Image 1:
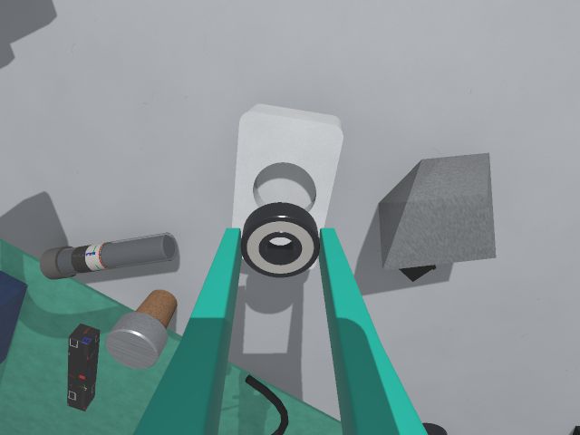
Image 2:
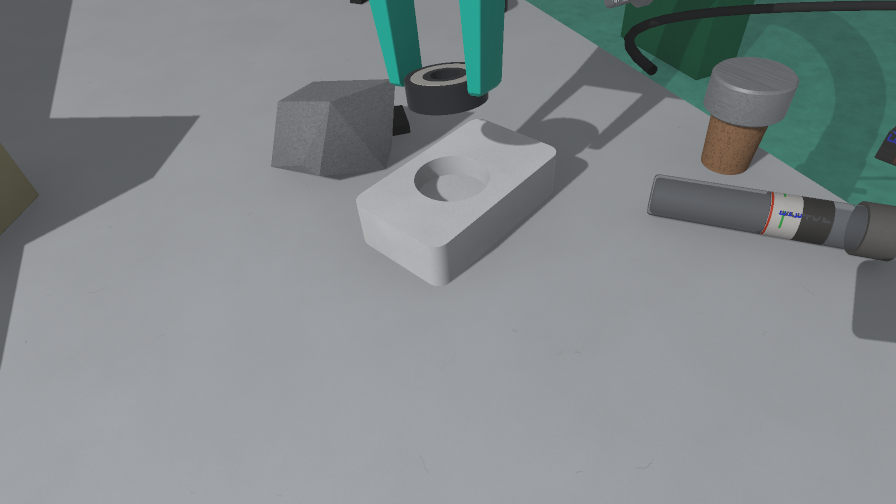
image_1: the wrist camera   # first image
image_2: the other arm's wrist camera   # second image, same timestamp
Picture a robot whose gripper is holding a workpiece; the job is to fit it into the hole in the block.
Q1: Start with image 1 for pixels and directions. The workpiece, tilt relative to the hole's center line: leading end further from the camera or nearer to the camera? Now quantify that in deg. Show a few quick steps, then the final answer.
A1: Leading end at [280, 234]
10 mm back along its center line: [280, 249]
If it were straight, that would be at [276, 247]
The difference has a component of 1.6 px further from the camera
At about 2.17 px/mm, that's 1.6 / 2.17 = 0.7 mm
Its tail end leans asin(0.7 / 10) = 4° that way, so its leading end points nearer to the camera
Final answer: 4° nearer
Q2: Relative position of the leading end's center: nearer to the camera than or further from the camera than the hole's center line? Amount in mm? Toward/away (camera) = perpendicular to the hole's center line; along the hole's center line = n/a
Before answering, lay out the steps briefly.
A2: Image 1: leading end at [280, 234], hole at [284, 193]
Image 2: leading end at [447, 100], hole at [451, 177]
Let g be the gap along the axis, d the offset away from image 1's camera, and s the offset to the right in image 1
s ≈ 3.5 mm
In image 1 it looks 16.6 mm out along the axis: 0.41 g + 0.91 d - 0.02 s = 16.6
In image 2 it looks 29.1 mm out along the axis: 0.8 g + 0.37 d + 0.46 s = 29.1
Solving: g = 32.7 mm, d = 3.6 mm
Final answer: 3.6 mm further
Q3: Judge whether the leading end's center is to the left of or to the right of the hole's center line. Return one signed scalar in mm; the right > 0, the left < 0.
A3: +3.5
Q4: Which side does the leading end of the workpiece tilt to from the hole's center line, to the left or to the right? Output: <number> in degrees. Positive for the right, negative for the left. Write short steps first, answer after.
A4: Leading end at [280, 234]
10 mm back along its center line: [280, 249]
If it were straight, that would be at [276, 247]
The difference has a component of 4.1 px to the right
At about 2.58 px/mm, that's 4.1 / 2.58 = 1.6 mm
Its tail end leans asin(1.6 / 10) = 9° that way, so its leading end points to the left
Final answer: -9
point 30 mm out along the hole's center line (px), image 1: [275, 221]
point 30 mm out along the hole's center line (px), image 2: [447, 112]
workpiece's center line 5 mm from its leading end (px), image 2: [446, 87]
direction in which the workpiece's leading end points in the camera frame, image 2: [0.11, 0.82, 0.56]
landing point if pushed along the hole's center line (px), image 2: [452, 170]
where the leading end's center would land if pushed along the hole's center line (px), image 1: [289, 201]
